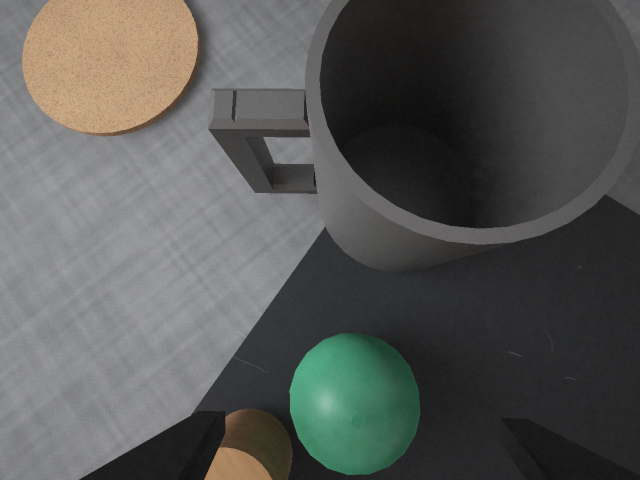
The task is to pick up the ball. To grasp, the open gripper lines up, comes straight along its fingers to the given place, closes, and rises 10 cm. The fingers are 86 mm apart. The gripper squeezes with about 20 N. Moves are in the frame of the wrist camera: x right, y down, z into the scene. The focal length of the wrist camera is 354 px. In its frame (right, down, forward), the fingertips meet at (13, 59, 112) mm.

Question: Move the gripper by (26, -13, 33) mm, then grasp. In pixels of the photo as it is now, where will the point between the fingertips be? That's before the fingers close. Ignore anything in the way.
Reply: (414, 350)

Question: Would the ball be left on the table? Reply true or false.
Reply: true

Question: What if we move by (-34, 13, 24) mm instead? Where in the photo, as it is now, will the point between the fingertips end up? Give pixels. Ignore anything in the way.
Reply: (263, 426)
